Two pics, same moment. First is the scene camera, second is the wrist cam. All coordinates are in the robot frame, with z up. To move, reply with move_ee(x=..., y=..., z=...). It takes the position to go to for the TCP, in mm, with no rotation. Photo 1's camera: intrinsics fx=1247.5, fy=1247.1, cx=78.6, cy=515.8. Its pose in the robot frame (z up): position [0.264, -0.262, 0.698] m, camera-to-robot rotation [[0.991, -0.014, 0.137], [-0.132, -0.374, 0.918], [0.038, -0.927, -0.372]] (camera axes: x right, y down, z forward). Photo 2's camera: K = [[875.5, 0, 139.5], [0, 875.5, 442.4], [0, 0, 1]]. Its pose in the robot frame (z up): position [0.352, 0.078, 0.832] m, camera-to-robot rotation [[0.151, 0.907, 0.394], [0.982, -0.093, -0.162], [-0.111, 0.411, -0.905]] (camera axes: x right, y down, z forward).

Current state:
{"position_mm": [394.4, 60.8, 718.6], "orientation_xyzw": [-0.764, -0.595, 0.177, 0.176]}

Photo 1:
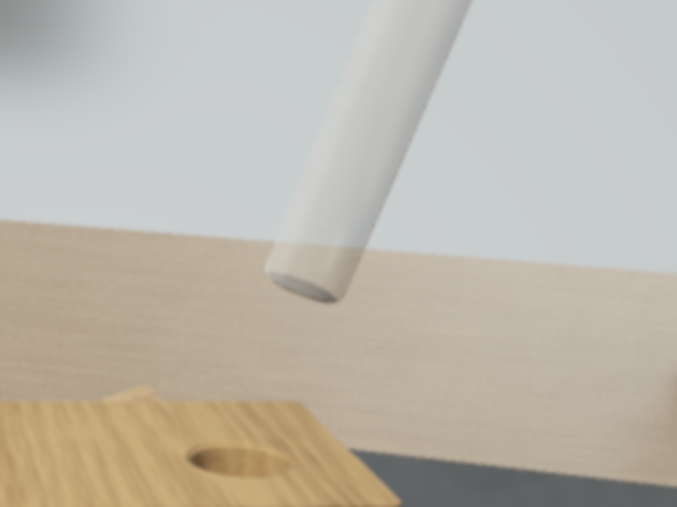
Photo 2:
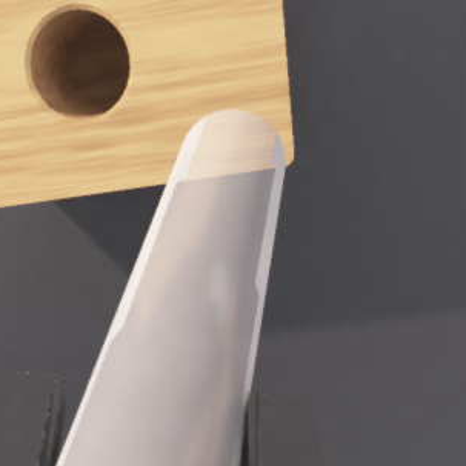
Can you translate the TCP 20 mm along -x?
move_ee(x=374.4, y=60.8, z=718.6)
